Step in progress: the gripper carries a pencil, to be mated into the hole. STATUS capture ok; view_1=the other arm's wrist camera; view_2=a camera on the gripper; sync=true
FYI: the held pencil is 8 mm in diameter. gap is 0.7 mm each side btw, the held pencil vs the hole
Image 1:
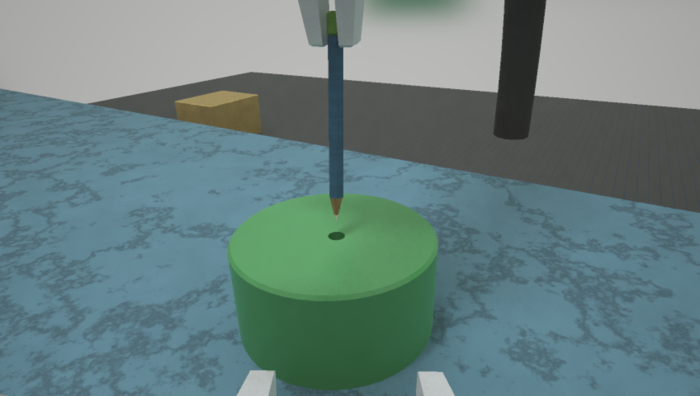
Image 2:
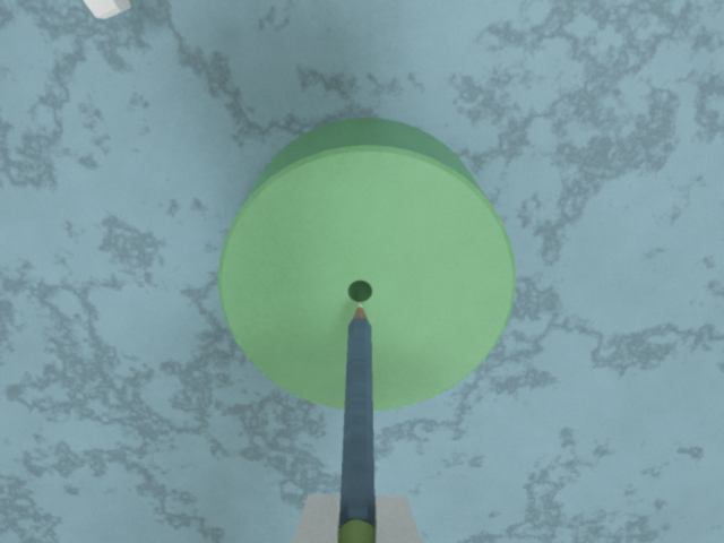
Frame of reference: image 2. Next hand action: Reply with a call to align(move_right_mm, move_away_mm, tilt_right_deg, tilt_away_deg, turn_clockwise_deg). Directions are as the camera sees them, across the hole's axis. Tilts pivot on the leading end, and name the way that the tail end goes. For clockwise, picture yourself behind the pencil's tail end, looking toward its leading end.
align(0.0, -0.5, 0, -3, 0)
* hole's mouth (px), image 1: [336, 235]
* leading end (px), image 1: [336, 220]
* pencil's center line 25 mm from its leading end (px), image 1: [336, 175]
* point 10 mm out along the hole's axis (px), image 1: [335, 219]
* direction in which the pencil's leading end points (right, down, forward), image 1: [-0.01, 0.93, 0.37]
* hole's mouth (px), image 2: [360, 291]
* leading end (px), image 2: [360, 304]
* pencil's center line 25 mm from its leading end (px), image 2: [359, 345]
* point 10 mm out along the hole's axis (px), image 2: [360, 304]
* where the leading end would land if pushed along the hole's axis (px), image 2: [360, 292]
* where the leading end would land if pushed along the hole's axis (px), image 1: [336, 235]
